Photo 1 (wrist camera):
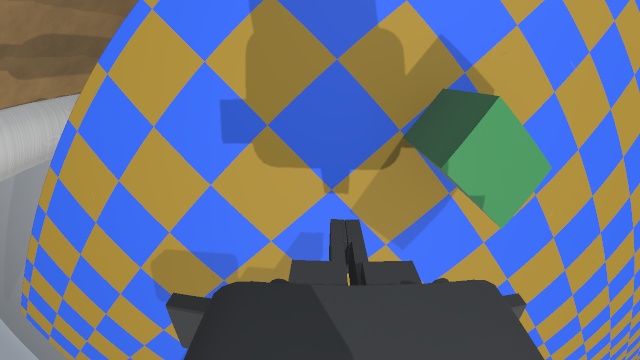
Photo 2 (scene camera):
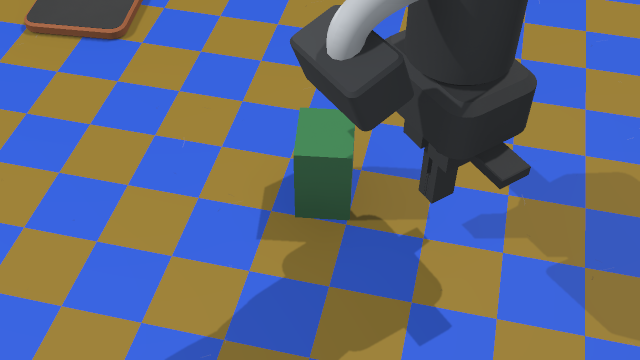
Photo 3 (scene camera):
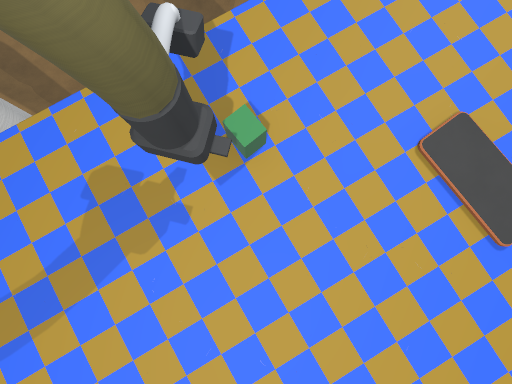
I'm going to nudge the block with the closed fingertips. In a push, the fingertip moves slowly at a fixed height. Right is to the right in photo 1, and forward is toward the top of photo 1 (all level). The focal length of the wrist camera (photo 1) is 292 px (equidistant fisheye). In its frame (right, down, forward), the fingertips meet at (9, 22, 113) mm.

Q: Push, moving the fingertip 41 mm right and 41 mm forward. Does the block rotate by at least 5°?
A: Yes.

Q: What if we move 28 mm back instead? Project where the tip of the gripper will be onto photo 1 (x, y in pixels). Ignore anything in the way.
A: (341, 288)
